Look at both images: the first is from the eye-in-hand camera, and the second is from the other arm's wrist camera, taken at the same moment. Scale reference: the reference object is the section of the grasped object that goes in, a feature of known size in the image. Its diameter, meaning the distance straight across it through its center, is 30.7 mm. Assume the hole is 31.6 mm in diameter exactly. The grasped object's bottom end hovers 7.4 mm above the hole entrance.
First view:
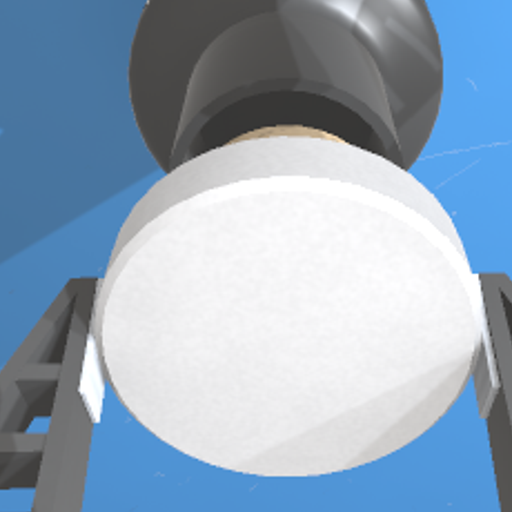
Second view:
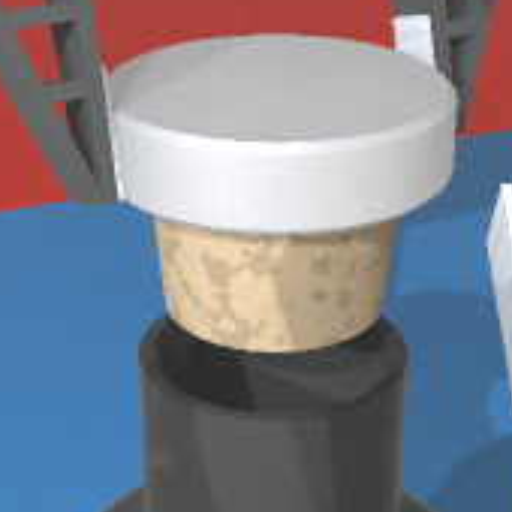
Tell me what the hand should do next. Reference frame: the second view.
It's lined up and straight, so push it straight in.
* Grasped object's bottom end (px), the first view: [287, 217]
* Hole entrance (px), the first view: [286, 192]
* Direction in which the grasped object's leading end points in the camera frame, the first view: [0.00, -0.59, 0.81]
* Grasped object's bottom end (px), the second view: [273, 298]
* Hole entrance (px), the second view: [272, 348]
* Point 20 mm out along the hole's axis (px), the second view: [274, 208]
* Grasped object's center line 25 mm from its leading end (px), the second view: [275, 114]
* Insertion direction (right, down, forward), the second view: [0.01, 0.92, 0.40]
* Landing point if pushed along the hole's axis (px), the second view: [273, 348]
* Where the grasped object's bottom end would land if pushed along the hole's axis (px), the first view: [286, 191]
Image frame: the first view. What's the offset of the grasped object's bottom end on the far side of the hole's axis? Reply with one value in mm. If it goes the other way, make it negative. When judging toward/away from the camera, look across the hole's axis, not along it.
-0.2
